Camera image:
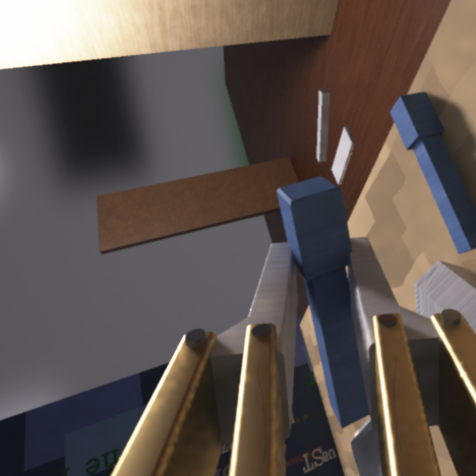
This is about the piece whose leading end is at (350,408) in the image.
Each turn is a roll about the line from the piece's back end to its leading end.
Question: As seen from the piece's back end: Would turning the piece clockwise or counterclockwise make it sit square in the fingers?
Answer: clockwise

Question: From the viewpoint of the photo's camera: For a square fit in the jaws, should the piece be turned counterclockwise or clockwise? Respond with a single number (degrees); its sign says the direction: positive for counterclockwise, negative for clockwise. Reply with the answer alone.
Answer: -18
